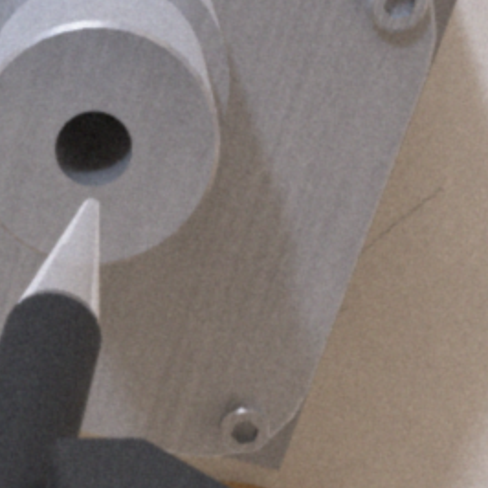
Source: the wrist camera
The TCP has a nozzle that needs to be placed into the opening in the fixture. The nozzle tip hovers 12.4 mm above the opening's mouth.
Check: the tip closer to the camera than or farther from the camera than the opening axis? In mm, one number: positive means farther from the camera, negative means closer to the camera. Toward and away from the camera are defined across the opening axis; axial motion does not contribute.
0.5
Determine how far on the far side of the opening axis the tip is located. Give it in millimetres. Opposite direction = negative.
0.5
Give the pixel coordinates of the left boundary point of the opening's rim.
(54, 148)
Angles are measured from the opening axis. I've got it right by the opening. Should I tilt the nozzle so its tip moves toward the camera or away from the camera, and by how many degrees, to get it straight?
Tip away from the camera, 6.9°
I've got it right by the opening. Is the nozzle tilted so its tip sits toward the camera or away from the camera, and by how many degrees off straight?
Tip toward the camera, 6.9°
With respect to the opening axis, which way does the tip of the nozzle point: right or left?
right
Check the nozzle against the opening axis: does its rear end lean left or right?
left
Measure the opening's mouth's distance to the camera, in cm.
12.6 cm
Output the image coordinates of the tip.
(91, 205)
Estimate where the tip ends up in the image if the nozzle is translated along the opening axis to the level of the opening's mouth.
(93, 155)
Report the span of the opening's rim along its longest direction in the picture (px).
78
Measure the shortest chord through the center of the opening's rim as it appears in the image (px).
75
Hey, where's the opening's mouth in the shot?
(93, 149)
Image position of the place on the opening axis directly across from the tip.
(92, 198)
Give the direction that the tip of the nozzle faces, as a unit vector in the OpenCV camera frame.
[0.20, -0.56, 0.81]
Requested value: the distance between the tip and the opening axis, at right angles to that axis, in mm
0.5
